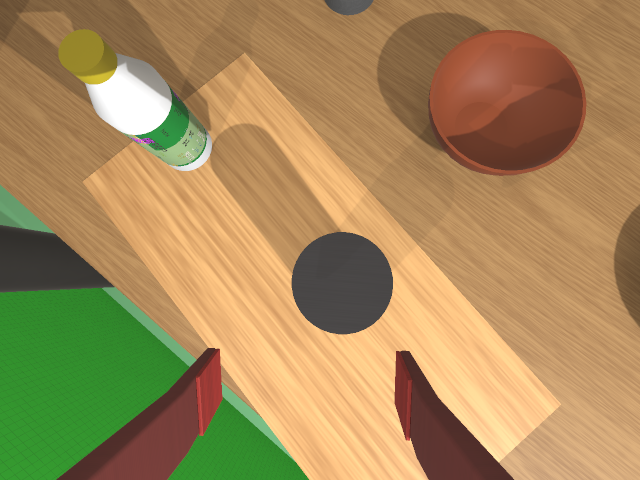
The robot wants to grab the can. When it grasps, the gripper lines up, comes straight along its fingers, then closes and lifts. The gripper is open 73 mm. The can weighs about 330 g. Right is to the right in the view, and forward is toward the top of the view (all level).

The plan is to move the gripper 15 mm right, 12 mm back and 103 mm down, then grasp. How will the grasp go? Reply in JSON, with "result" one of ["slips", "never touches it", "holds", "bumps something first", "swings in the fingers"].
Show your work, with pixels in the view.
Open fingertips: (289, 348) and (388, 349)
Their height above the table: 88 mm
Way in: clear.
Between the pads: nothing. They close 6 mm to the side of it.
Answer: {"result": "never touches it"}
